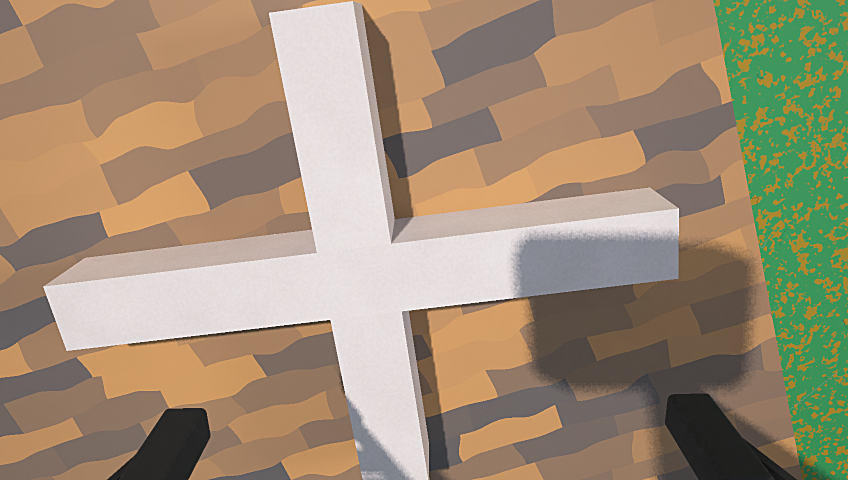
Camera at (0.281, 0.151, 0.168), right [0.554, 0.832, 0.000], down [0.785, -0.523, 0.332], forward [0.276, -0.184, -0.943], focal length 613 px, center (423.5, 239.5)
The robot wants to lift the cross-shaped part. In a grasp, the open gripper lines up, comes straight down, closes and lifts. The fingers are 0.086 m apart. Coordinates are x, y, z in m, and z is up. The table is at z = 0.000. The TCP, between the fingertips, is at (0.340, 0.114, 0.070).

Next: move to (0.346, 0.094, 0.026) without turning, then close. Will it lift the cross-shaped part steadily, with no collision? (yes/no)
no

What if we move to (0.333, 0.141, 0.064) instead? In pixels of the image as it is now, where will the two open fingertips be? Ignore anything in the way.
(300, 307) and (761, 293)

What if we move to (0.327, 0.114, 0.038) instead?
(217, 298) and (588, 287)

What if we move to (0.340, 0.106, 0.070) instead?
(176, 442) and (626, 429)

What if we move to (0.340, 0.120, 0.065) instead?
(238, 392) and (678, 380)

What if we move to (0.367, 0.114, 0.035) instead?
(322, 411) and (660, 401)

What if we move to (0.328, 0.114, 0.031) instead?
(230, 288) and (582, 277)
